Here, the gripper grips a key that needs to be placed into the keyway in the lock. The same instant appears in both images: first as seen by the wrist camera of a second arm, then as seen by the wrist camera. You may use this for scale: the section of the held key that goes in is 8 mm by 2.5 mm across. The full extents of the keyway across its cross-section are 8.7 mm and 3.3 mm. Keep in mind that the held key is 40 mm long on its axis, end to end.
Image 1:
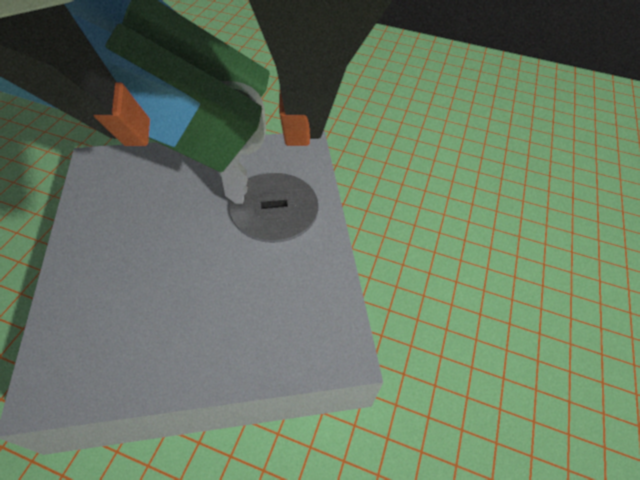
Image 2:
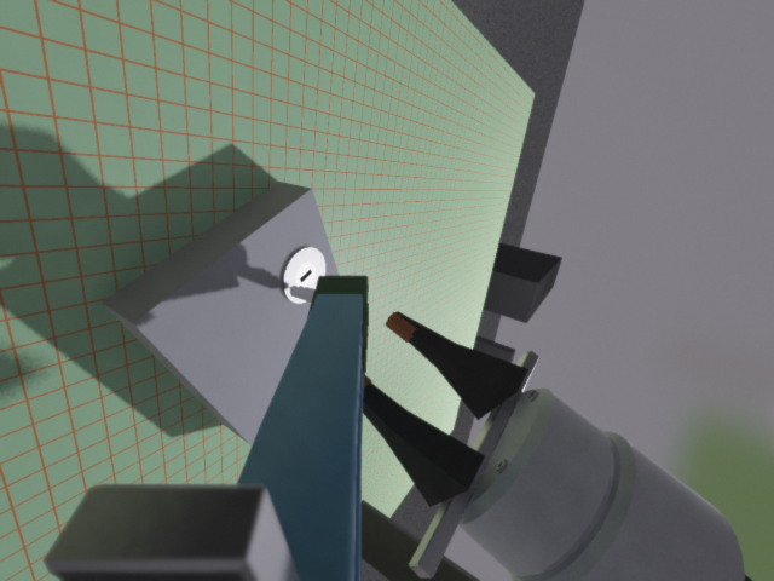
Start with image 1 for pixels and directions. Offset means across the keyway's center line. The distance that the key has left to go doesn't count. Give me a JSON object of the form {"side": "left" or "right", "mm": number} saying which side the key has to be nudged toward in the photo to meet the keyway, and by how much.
{"side": "right", "mm": 10.9}

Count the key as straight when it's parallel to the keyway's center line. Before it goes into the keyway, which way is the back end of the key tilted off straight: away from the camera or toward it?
The back end is tilted 6° away from the camera.

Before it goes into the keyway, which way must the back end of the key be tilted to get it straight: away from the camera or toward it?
The back end must be tilted 6° toward the camera.

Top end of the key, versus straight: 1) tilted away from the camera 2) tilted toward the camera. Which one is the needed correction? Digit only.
2

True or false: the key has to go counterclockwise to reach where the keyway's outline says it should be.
True.

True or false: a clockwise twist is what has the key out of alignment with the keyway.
True
